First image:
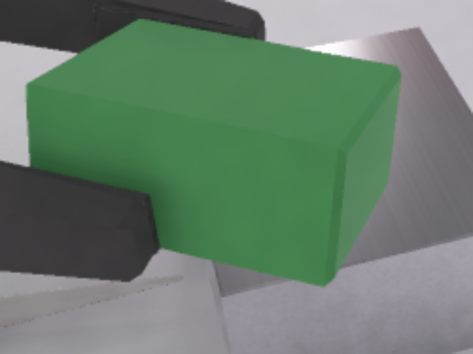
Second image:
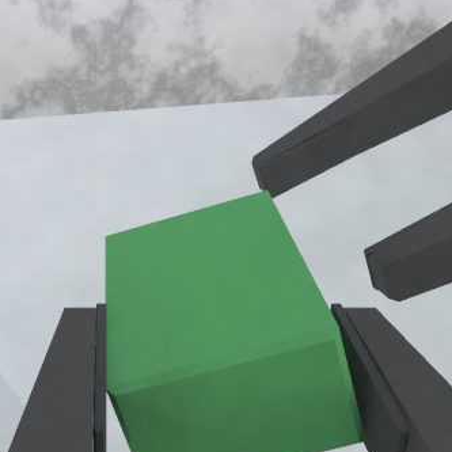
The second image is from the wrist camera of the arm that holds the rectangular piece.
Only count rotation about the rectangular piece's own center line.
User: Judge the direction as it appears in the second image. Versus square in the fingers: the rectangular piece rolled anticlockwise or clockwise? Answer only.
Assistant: anticlockwise
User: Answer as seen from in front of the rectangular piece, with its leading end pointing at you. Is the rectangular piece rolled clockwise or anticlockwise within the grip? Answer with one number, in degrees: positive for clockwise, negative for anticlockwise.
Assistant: 18
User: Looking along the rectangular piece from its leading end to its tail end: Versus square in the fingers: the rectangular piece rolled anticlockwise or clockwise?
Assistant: clockwise
